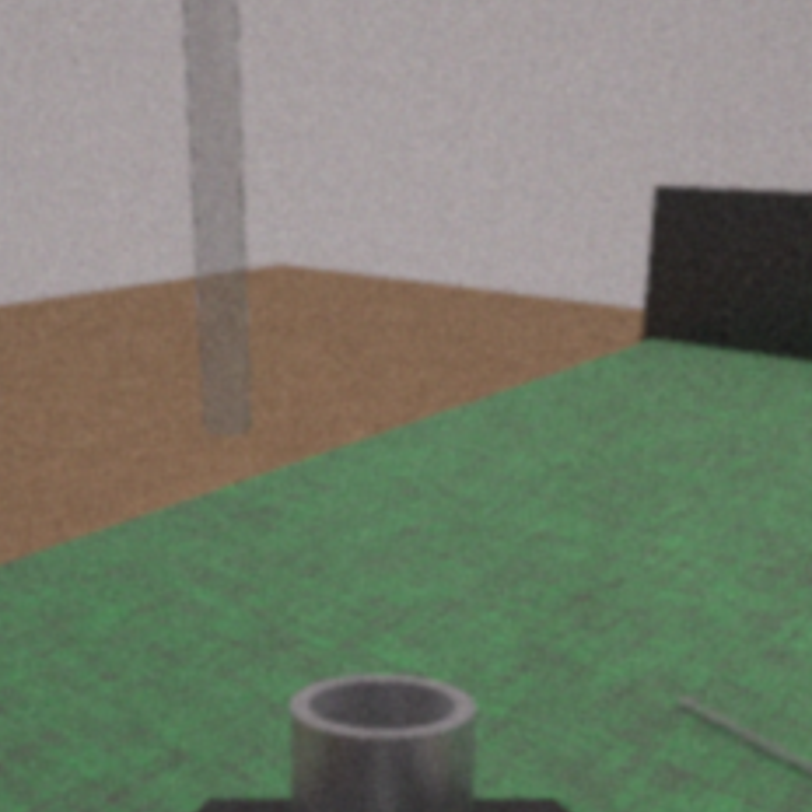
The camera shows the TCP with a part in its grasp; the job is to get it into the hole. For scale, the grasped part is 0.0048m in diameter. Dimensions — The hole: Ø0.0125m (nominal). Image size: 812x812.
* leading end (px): (227, 426)
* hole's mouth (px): (382, 703)
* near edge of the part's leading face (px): (225, 436)
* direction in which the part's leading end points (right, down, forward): [-0.01, 0.92, 0.39]
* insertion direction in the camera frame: [0.00, 1.00, 0.07]
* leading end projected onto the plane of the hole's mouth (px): (229, 644)
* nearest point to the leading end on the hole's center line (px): (382, 440)
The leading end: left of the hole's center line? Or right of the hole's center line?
left
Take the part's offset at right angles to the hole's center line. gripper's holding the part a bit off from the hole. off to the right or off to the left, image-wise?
to the left
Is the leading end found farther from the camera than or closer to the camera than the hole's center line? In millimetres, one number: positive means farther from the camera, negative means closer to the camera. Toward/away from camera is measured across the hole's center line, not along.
+19
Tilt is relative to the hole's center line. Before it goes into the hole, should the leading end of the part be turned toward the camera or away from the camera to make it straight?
toward
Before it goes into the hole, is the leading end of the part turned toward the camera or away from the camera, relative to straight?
away
